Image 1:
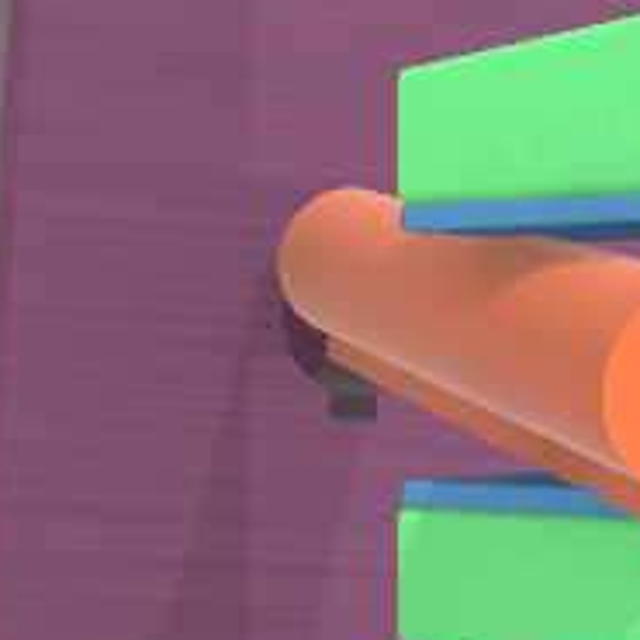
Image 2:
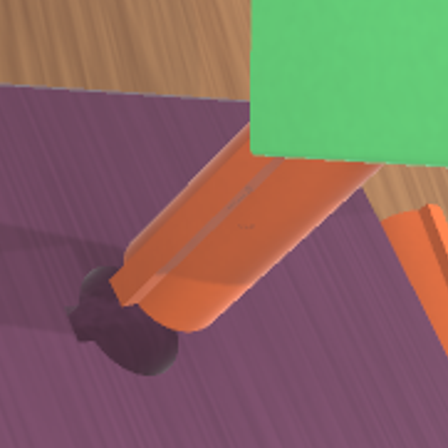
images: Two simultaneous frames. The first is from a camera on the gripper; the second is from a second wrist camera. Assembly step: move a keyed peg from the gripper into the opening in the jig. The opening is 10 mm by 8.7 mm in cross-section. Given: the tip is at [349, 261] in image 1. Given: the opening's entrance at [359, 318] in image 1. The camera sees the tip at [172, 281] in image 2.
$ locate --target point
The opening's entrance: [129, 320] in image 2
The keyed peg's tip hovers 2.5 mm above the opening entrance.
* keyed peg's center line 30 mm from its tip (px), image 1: [546, 333]
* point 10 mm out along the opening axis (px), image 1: [416, 316]
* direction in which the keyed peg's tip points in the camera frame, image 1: [-0.26, -0.14, 0.96]
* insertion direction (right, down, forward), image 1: [-0.27, 0.00, 0.96]
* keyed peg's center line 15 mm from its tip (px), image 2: [291, 166]
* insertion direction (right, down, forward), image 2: [-0.64, 0.58, 0.51]
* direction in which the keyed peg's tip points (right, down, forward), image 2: [-0.54, 0.58, 0.61]
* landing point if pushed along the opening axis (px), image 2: [150, 299]
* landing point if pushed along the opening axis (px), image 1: [336, 263]
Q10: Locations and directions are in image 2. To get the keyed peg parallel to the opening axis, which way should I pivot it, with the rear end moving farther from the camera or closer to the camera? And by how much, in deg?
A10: farther, 7°
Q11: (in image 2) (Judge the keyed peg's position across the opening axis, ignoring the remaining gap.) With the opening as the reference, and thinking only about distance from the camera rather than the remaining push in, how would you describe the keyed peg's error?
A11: Further from the camera than the target
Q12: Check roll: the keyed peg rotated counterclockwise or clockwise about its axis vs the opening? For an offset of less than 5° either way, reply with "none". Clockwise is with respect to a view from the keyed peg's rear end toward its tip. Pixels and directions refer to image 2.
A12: none
